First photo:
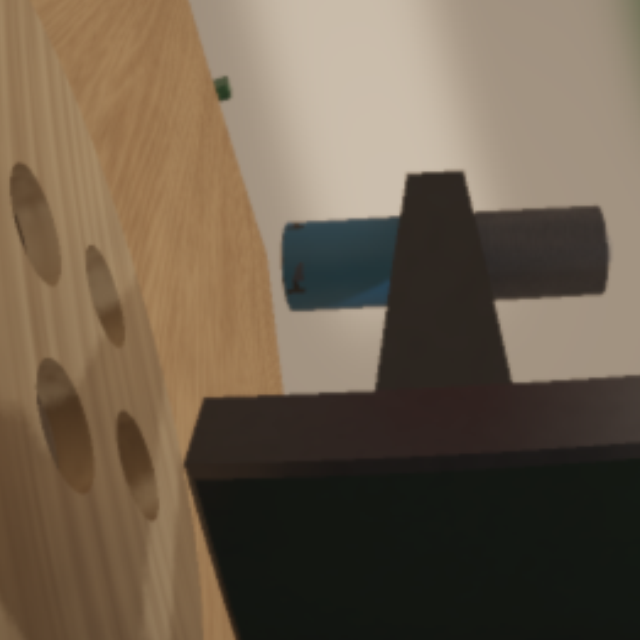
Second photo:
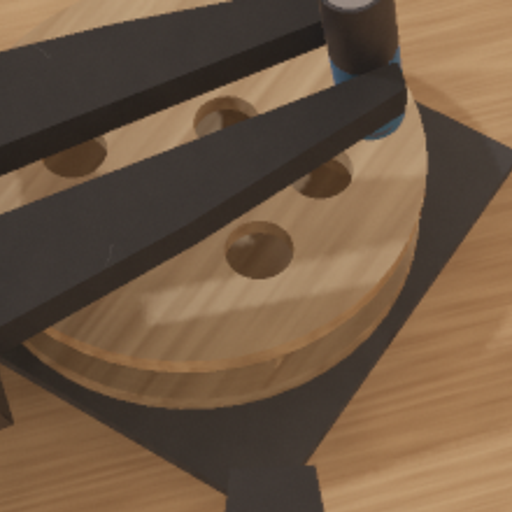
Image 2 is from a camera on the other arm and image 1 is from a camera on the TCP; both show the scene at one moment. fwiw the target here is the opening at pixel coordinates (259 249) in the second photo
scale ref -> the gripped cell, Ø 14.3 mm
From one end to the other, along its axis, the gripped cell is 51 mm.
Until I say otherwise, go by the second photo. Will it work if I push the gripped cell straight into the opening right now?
Not yet. Tilt the gripped cell's tail end 8 deg right and 12 deg farther from the camera, pivoting on its tip. Move the gripped cell 24.1 mm left and 18.1 mm closer to the camera. Then guide it straight in.
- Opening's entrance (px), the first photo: [138, 465]
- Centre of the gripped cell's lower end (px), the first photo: [288, 267]
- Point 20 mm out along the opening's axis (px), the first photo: [272, 428]
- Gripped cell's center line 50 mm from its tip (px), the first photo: [601, 249]
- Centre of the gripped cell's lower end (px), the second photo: [373, 110]
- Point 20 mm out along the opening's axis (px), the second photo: [258, 196]
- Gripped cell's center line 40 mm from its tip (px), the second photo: [357, 7]
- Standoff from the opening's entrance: 27.1 mm
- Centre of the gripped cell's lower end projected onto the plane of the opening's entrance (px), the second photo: [365, 188]
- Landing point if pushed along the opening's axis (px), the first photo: [128, 313]

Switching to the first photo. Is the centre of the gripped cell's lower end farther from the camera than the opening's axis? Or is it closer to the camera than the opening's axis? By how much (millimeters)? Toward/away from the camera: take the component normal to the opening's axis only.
Farther, 20.3 mm

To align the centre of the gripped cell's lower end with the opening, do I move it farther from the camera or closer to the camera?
Closer

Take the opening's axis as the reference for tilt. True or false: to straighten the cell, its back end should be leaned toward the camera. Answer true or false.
false

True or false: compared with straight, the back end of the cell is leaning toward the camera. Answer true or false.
true
